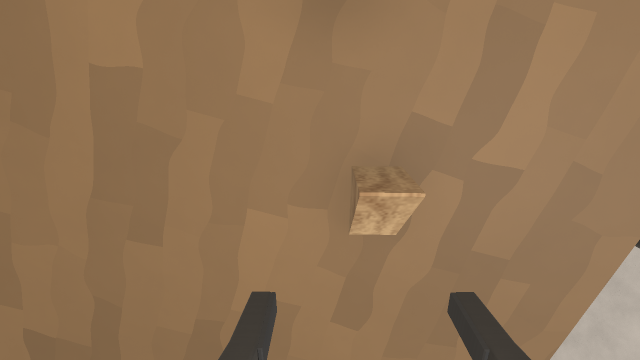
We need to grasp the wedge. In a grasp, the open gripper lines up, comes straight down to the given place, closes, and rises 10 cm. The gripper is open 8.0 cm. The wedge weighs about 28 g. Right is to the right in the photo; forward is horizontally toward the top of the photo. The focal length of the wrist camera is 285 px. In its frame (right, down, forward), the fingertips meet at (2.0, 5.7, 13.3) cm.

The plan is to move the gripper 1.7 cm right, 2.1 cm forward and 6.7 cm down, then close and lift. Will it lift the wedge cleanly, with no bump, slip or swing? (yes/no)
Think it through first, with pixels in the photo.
Open fingertips: (316, 203) and (437, 202)
Their height above the table: 1.3 cm
Way in: clear.
The fingers overlap it by 2.3 cm from their tips.
Width at the pads: 3.3 cm
Once gripped, the pads press on it head-on.
Weight: about 28 g
Center of mass: (379, 200), 0.3 cm horizontally from the middle of where it's gripped
The pads can hold that.
Answer: yes

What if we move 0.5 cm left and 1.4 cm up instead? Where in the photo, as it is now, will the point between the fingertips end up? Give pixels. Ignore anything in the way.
(354, 324)

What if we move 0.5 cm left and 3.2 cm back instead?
(349, 352)
